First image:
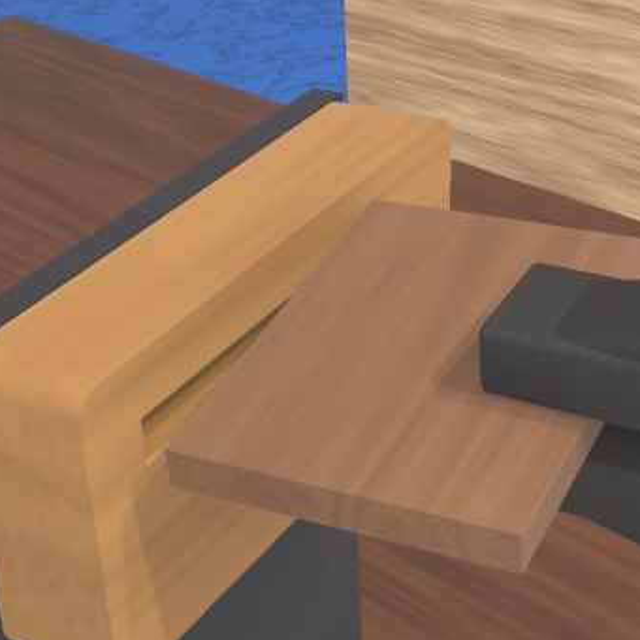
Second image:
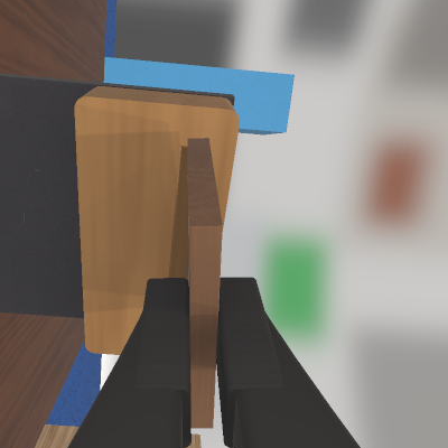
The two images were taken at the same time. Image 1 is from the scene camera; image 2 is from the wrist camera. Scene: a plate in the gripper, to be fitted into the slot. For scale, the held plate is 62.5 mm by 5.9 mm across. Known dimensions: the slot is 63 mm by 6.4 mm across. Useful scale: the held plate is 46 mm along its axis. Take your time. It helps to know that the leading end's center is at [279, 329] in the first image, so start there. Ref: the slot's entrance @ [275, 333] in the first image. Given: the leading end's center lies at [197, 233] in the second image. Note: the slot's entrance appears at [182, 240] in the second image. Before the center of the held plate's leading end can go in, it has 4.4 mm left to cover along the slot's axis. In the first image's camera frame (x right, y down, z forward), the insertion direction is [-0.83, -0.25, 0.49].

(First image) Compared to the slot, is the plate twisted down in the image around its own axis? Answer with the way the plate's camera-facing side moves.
yes
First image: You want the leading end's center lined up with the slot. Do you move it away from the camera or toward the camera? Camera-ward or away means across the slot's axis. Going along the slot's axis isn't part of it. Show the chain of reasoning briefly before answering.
The first image: leading end at [279, 329], slot at [275, 333]
The second image: leading end at [197, 233], slot at [182, 240]
Let g be the gap along the axis, d the offset away from the first image's camera, and s the offset downward in the first image
s ≈ -0.6 mm
In the first image it looks 0.5 mm out along the axis: 0.87 g + 0.48 d = 0.5
In the second image it looks 4.7 mm across the axis (right is positive): -0.62 d - 0.79 s = 4.7
Solving: g = 4.3 mm, d = -6.8 mm
Answer: away
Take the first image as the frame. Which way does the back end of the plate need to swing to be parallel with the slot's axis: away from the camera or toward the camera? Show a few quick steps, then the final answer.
Leading end at [279, 329]
20 mm back along its center line: [415, 356]
If it were straight, that would be at [410, 362]
The difference has a component of 3.7 px away from the camera
At about 3.1 px/mm, that's 3.7 / 3.1 = 1.2 mm
Its back end leans asin(1.2 / 20) = 3° that way, so its leading end points toward the camera
Answer: toward
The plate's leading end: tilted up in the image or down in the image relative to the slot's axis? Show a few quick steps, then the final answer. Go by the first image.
Leading end at [279, 329]
20 mm back along its center line: [415, 356]
If it were straight, that would be at [410, 362]
The difference has a component of 6.9 px up in the image
At about 7.68 px/mm, that's 6.9 / 7.68 = 0.9 mm
Its back end leans asin(0.9 / 20) = 3° that way, so its leading end points down in the image
Answer: down
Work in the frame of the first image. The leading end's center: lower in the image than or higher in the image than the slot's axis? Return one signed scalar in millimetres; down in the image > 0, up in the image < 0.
-0.6
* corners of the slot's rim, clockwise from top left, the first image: [143, 420], [380, 224], [381, 262], [148, 462]
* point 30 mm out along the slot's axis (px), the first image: [467, 380]
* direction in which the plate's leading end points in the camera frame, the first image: [-0.87, -0.21, 0.45]
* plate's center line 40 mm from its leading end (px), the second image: [202, 327]
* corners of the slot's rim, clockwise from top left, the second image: [181, 147], [203, 149], [183, 313], [166, 312]
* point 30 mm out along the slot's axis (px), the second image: [182, 295]
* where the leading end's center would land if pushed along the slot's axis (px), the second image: [197, 227]
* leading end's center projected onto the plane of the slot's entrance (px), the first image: [252, 323]
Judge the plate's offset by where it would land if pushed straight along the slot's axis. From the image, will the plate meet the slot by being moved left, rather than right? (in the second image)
Yes
